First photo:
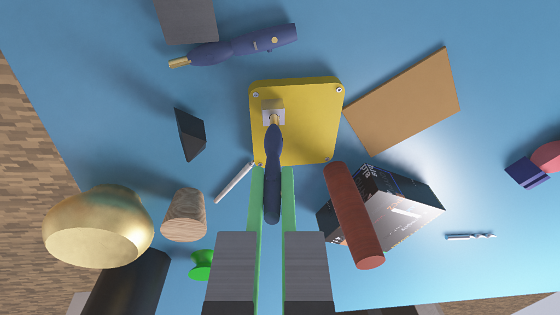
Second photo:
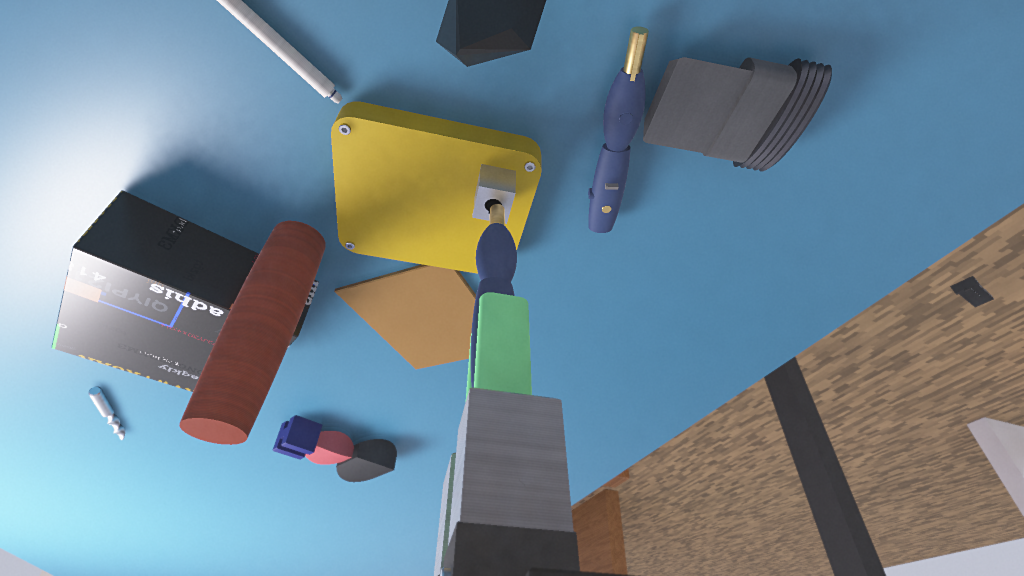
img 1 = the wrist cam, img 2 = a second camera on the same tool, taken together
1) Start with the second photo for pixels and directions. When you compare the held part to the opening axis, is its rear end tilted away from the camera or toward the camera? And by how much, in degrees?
6.6° toward

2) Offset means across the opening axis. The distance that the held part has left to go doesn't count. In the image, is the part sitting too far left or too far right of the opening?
Right

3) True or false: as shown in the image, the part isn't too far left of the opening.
True

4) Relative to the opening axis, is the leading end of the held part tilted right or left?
left

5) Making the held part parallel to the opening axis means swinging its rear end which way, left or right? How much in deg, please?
1.5° left
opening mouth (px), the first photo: (273, 117)
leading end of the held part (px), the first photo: (274, 117)
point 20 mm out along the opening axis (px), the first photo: (276, 134)
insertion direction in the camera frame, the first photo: [-0.12, -0.68, 0.73]
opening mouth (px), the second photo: (493, 205)
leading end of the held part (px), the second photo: (497, 209)
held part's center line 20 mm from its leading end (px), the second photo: (496, 240)
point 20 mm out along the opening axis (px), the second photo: (490, 240)
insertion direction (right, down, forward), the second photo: [0.03, -0.76, 0.65]
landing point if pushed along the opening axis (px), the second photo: (497, 206)
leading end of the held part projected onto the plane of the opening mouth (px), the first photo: (273, 115)
